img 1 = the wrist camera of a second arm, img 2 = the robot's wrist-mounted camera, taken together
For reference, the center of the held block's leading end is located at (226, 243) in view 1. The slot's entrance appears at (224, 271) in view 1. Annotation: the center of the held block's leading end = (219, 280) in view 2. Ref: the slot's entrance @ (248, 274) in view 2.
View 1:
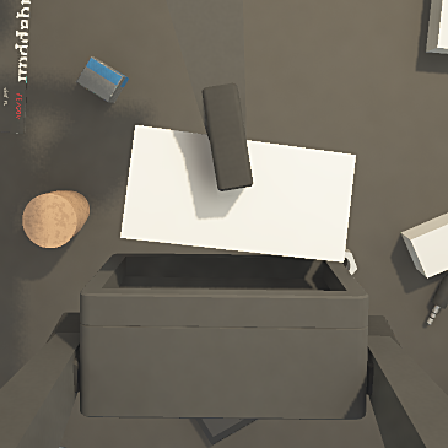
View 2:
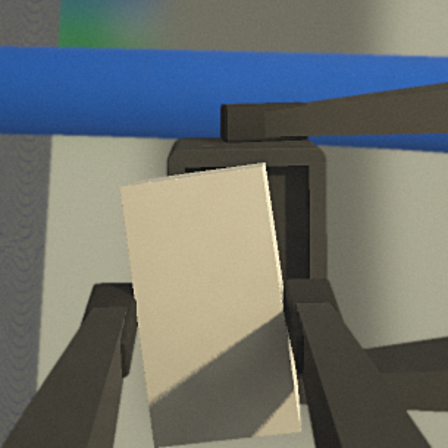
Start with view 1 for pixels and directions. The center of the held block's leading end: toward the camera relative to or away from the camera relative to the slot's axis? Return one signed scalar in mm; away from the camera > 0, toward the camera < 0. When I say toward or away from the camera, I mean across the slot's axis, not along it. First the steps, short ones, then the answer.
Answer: View 1: leading end at (226, 243), slot at (224, 271)
View 2: leading end at (219, 280), slot at (248, 274)
Let g be the gap along the axis, d the offset away from view 1's camera, and s the offset to the right in view 1
s ≈ 0.3 mm
In view 1 it looks 6.5 mm out along the axis: 0.97 g + 0.25 d = 6.5
In view 2 it looks -6.2 mm across the axis (right is positive): -0.99 d + 0.17 s = -6.2
Solving: g = 5.1 mm, d = 6.3 mm
So: 6.3

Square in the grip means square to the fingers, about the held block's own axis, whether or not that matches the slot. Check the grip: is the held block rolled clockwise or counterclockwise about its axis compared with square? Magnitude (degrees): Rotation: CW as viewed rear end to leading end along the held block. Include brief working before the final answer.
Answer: Across its leading end, its midline runs from (122, 231) to (324, 253)
Square in the fingers, that would run from (124, 230) to (327, 255)
So it's rolled about 7° counterclockwise
So: 7 degrees counterclockwise

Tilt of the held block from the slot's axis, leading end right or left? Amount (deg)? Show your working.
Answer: Leading end at (226, 243)
10 mm back along its center line: (231, 199)
If it were straight, that would be at (226, 199)
The difference has a component of 4.9 px right
At about 4.37 px/mm, that's 4.9 / 4.37 = 1.1 mm
Its rear end leans asin(1.1 / 10) = 6° that way, so its leading end points left
So: 6 degrees left

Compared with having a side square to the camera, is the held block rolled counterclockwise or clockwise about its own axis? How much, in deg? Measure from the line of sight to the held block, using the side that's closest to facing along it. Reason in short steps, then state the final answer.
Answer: Across its leading end, its midline runs from (122, 231) to (324, 253)
Square to the camera, that would run from (124, 230) to (328, 255)
So it's rolled about 9° counterclockwise
So: 9 degrees counterclockwise

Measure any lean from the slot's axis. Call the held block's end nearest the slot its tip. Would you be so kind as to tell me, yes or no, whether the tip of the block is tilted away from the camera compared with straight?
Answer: No

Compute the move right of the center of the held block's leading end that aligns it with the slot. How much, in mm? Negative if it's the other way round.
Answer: -0.3

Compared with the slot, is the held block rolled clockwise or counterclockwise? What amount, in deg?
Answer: 8 degrees counterclockwise
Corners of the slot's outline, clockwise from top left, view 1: (125, 256), (323, 258), (347, 290), (101, 288)
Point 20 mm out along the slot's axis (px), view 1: (225, 180)
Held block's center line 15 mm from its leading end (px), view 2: (212, 296)
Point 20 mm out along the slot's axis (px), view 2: (254, 306)
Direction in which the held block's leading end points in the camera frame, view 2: [0.09, 0.06, 0.99]
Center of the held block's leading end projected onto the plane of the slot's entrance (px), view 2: (219, 273)
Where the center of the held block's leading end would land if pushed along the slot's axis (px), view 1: (225, 264)
